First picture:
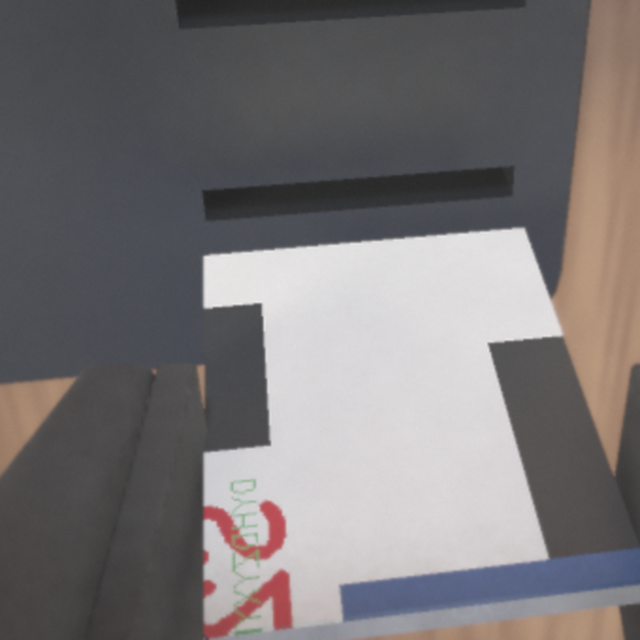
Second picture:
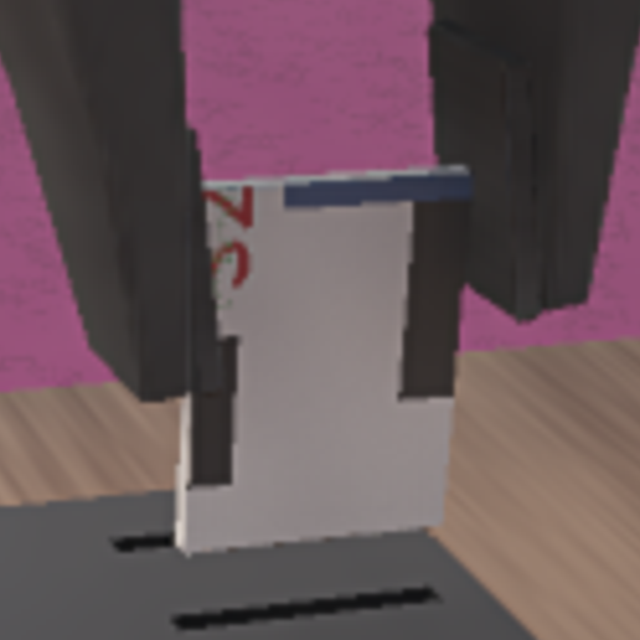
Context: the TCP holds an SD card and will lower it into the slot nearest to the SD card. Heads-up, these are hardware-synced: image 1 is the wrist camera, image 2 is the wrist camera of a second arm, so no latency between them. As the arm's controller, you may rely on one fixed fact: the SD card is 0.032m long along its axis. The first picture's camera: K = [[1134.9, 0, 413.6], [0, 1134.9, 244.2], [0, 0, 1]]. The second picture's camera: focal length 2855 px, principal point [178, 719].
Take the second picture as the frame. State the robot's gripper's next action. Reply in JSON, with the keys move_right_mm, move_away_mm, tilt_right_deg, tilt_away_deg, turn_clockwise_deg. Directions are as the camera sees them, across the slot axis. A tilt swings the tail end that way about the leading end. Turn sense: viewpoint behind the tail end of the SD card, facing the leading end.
{"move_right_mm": 0.2, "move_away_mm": 0.4, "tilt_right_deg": 0, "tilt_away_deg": 0, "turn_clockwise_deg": 0}
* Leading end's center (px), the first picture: [366, 251]
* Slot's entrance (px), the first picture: [361, 193]
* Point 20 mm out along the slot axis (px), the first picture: [392, 367]
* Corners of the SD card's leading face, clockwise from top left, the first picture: [204, 254], [523, 226], [521, 248], [207, 276]
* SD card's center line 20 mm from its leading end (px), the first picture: [402, 451]
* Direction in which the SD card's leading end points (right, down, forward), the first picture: [-0.14, -0.61, 0.78]
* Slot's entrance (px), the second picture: [307, 608]
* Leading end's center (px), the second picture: [310, 536]
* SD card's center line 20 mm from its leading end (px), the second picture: [325, 316]
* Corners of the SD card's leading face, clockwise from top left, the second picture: [175, 545], [432, 518], [441, 527], [183, 554]
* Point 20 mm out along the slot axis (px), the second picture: [321, 395]
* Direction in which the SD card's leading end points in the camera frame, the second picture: [-0.04, 0.89, 0.46]
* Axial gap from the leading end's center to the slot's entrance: 7.1 mm
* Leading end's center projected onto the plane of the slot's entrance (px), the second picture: [305, 610]
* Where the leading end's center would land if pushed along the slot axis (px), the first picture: [357, 196]
